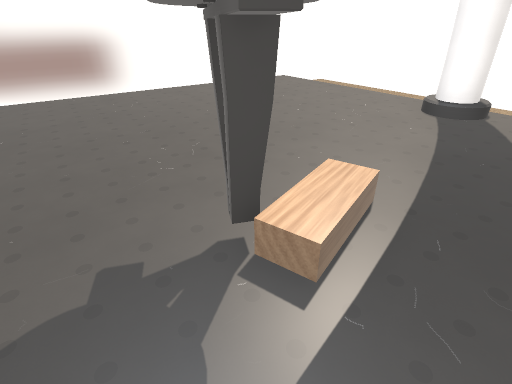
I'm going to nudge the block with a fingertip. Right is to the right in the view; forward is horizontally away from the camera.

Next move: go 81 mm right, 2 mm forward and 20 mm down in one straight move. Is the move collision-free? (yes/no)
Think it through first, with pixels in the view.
Path of the gripper's tip: (243, 214) to (365, 236)
Height above the table: 17 mm to -3 mm
After 4 mm, a finger hits the block at (267, 208).
Answer: no
